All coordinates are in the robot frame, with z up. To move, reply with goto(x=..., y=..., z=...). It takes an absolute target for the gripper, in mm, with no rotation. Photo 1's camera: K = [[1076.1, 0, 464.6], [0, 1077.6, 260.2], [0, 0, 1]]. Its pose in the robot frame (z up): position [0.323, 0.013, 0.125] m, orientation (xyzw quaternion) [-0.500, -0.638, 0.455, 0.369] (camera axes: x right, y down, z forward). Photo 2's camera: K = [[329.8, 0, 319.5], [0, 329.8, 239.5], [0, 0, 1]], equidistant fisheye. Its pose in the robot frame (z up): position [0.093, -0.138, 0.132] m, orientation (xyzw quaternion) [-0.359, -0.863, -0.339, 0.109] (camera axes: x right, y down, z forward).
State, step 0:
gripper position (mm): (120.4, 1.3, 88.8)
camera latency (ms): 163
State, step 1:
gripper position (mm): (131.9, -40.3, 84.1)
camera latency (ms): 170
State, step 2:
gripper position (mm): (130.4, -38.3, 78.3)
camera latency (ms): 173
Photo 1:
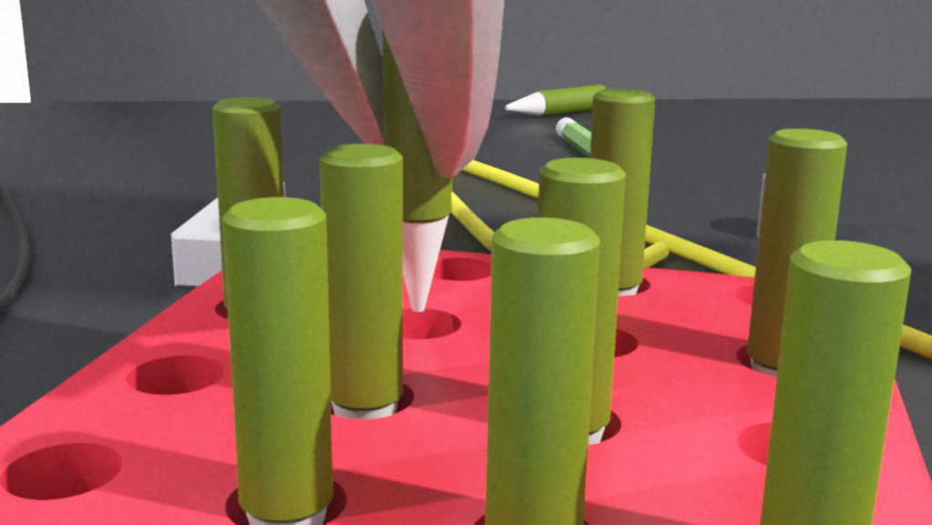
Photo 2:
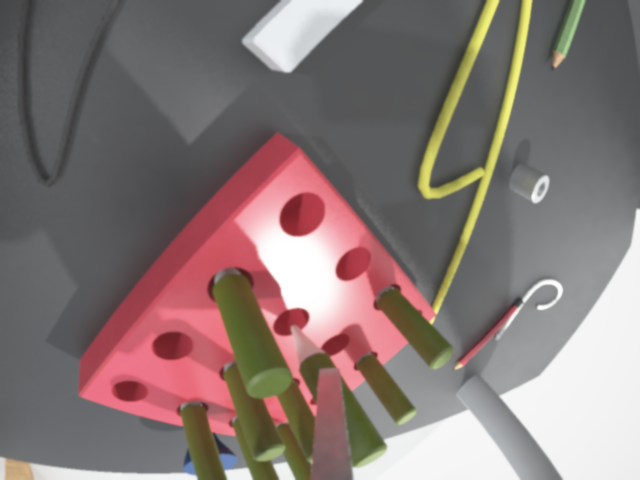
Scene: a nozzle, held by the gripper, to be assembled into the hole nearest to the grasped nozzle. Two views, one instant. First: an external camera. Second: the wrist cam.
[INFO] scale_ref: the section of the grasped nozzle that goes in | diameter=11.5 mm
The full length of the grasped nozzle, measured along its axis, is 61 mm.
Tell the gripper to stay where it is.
goto(x=130.4, y=-38.3, z=78.3)

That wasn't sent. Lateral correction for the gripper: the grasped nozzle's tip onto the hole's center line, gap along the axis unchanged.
goto(x=130.3, y=-38.0, z=78.3)
